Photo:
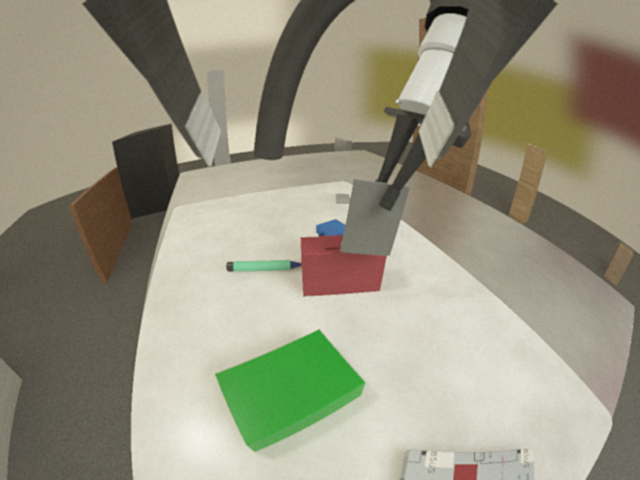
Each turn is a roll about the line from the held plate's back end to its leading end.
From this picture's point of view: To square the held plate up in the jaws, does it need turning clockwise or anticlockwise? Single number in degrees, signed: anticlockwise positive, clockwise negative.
30
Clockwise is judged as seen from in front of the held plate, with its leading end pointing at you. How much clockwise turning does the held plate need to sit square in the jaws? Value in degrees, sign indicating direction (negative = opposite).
30
